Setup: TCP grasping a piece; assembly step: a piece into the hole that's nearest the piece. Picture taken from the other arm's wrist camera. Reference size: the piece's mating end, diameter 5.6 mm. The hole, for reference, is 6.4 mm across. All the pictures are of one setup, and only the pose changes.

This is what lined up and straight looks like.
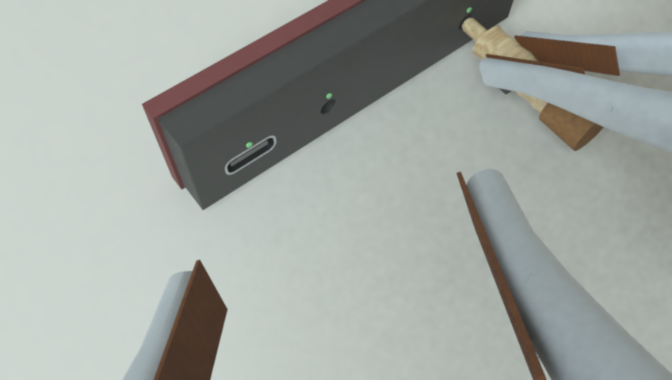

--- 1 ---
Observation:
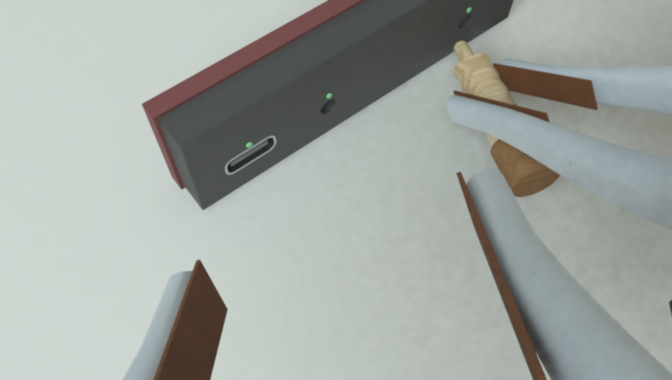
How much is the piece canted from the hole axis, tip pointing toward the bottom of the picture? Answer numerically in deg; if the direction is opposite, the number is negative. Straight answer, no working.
-14.3

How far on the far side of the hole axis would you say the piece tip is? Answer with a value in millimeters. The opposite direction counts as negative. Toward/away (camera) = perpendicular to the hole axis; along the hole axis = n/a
-5

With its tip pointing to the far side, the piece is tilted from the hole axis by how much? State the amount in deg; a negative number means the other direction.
14.5
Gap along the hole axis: 7 mm

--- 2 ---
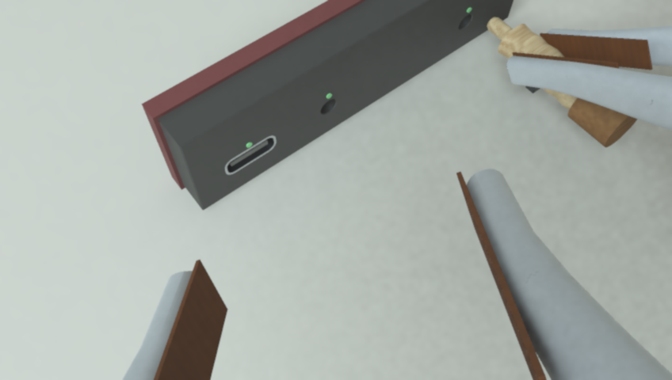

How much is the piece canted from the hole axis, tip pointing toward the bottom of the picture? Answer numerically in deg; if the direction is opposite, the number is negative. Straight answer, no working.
1.5

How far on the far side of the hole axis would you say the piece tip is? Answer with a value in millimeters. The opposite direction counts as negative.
4

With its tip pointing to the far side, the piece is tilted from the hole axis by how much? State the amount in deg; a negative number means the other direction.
2.0
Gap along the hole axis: 6 mm

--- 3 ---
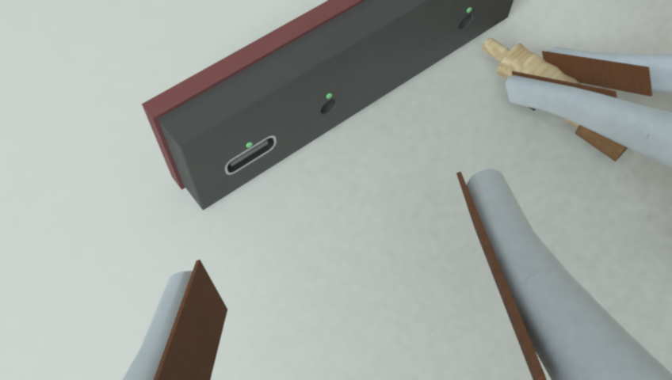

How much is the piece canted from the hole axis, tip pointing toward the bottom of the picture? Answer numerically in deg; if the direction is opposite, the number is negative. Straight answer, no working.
6.5

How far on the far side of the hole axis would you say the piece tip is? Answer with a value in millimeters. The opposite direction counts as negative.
1

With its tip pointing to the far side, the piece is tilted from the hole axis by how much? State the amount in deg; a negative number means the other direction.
-5.0
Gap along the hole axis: 11 mm

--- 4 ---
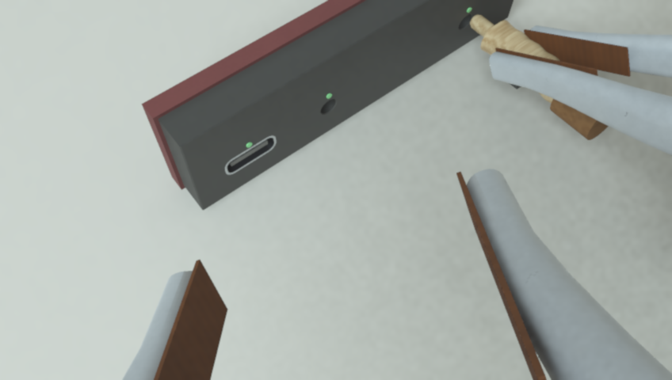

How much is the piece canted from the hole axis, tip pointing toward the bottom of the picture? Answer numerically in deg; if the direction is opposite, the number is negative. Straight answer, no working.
2.8

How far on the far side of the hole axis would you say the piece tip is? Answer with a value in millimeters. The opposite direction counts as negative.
2

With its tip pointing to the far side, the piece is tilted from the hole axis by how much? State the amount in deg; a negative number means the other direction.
3.6
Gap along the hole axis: 1 mm

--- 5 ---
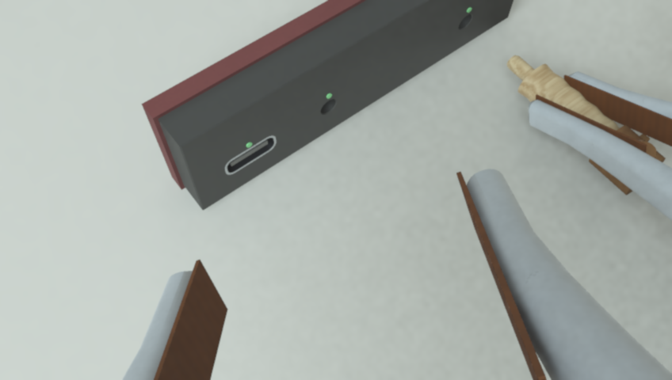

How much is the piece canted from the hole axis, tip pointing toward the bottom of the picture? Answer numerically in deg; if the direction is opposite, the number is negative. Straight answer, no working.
0.0

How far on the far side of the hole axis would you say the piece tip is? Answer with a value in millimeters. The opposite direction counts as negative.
3

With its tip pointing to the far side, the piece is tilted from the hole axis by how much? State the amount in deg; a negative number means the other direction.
0.0
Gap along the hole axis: 22 mm

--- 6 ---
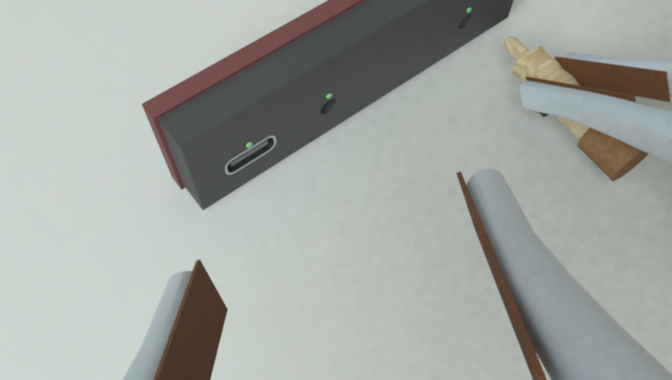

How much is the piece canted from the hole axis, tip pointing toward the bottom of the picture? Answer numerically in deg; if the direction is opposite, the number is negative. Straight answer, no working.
-3.3

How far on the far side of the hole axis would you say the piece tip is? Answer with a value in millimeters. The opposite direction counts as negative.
1

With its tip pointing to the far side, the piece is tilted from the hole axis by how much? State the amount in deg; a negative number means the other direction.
2.3
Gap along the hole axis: 17 mm
